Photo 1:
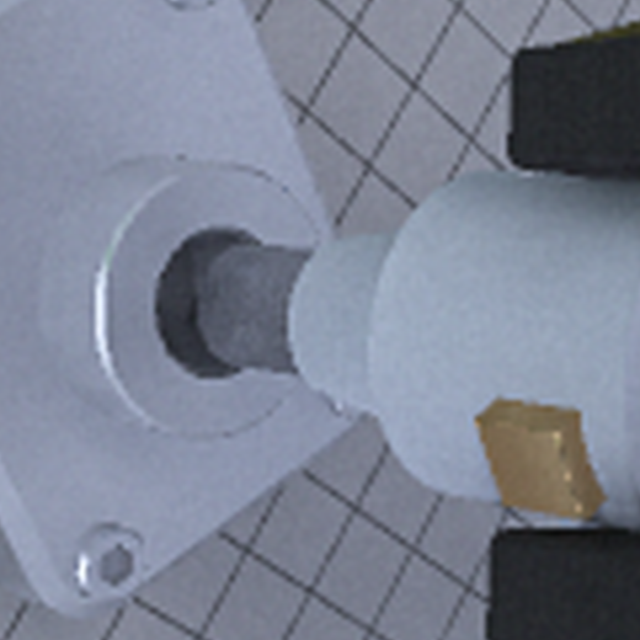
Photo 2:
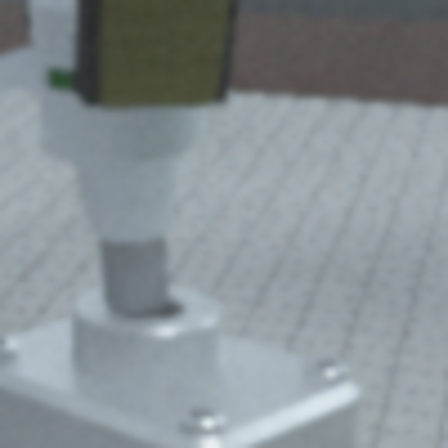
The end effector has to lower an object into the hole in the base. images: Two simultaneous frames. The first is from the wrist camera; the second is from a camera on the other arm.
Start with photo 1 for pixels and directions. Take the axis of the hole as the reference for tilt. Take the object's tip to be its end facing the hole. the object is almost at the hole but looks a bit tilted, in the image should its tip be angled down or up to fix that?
its tip should be angled up.
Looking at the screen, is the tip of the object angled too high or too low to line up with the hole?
Too low
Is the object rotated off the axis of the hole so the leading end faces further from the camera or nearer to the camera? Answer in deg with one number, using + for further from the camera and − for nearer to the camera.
-7
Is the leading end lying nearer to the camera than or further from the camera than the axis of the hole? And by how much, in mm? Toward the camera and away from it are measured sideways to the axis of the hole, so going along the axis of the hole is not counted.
Further, 1.5 mm
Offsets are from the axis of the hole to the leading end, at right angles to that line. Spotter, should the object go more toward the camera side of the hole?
Yes
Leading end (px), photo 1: [241, 304]
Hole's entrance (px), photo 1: [219, 303]
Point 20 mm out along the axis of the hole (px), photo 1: [386, 340]
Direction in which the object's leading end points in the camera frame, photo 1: [-0.75, -0.11, 0.65]
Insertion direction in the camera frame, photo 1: [-0.65, -0.16, 0.74]
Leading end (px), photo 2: [137, 300]
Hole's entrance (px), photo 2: [147, 305]
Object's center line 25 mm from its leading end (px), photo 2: [124, 130]
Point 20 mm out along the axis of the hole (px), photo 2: [152, 167]
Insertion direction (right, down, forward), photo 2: [-0.02, 0.94, 0.34]
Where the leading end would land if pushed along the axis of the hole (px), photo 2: [137, 306]
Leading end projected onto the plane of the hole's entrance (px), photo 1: [235, 303]
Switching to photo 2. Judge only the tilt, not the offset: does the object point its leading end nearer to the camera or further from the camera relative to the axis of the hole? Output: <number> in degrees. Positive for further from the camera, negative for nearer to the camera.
5
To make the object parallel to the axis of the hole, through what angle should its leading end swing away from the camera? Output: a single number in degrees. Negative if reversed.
-5
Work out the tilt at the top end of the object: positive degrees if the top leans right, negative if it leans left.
-6°
